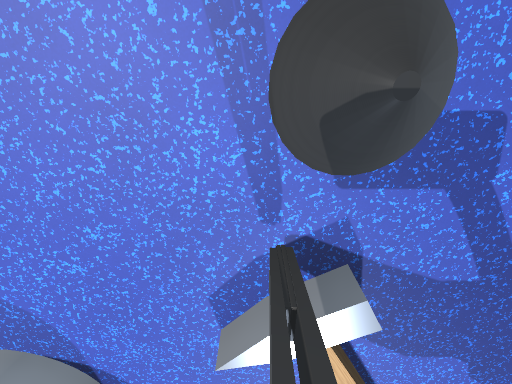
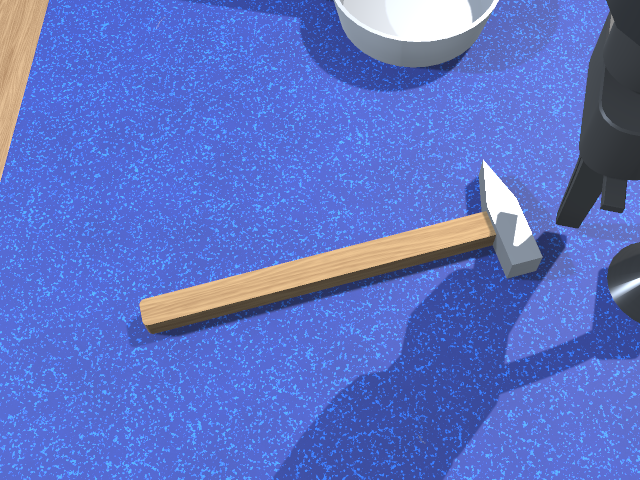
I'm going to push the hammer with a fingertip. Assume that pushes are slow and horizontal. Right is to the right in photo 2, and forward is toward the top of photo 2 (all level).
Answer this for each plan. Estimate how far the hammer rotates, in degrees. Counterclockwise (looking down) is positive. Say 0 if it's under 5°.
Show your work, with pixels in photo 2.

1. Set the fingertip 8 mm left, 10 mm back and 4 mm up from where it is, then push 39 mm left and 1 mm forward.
Center of mass: (476, 233)
Path: (558, 230) to (502, 230)
Looking along the push, its line passes 1 mm left of the center of mass.
That leaves almost no lever to turn it.
Answer: 0
